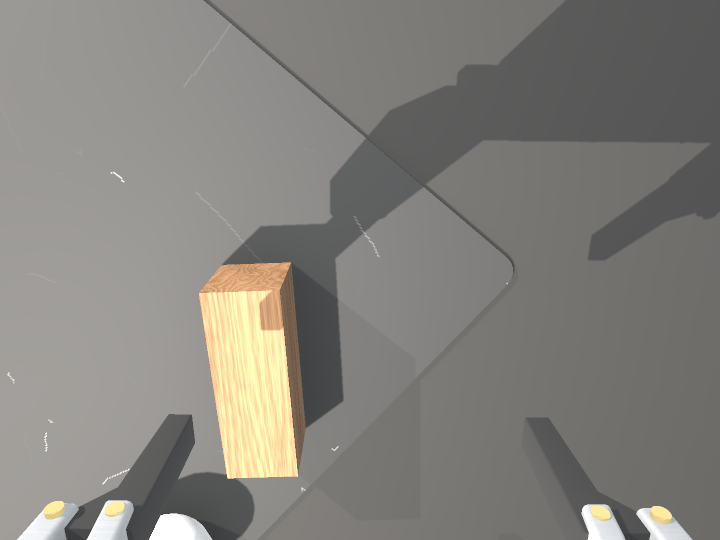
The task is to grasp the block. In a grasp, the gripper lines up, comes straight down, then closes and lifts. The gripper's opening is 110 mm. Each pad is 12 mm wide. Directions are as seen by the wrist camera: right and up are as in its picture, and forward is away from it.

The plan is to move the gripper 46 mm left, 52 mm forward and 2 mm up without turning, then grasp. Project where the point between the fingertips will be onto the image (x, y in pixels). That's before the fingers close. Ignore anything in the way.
(252, 388)

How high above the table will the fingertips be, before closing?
27 mm

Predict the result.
It's held firmly, and lifts cleanly.
